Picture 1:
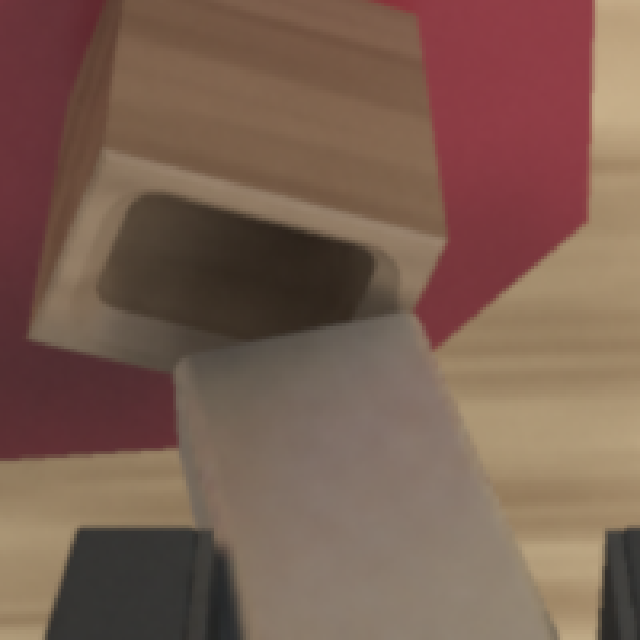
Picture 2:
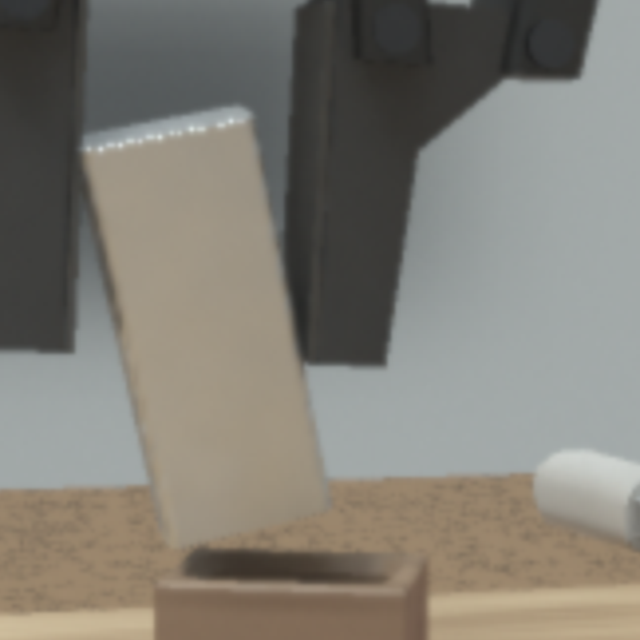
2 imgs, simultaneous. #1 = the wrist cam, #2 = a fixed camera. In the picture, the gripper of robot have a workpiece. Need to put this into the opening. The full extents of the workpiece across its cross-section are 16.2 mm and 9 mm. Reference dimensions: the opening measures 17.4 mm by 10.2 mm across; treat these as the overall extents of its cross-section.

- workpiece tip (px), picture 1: [300, 390]
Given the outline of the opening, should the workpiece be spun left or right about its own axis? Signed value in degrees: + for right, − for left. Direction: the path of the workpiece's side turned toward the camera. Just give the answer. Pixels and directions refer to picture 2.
-21
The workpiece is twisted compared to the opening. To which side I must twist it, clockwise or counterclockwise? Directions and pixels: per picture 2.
Clockwise
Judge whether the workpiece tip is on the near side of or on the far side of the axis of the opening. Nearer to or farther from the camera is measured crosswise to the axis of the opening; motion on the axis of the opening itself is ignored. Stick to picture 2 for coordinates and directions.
far side
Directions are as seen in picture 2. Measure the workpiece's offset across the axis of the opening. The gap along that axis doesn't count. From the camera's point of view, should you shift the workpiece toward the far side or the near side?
The near side
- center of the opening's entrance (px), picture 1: [236, 294]
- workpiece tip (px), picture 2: [245, 517]
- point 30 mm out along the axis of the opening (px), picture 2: [294, 257]
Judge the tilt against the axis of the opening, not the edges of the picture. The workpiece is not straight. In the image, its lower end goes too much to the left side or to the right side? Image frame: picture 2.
right
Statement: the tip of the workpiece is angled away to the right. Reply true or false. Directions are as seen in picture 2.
true
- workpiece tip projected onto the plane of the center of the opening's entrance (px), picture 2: [246, 560]
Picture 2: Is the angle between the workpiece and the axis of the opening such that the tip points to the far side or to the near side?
far side
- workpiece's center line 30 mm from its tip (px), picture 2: [181, 217]
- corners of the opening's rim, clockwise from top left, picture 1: [134, 202], [386, 268], [332, 379], [86, 319]
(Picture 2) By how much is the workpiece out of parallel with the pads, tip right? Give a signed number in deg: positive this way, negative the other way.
16
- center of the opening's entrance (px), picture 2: [295, 567]
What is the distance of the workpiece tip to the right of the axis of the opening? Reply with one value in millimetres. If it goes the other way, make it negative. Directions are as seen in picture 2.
-5
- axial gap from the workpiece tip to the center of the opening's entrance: 4 mm
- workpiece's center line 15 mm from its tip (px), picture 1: [359, 568]
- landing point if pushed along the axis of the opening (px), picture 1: [299, 340]
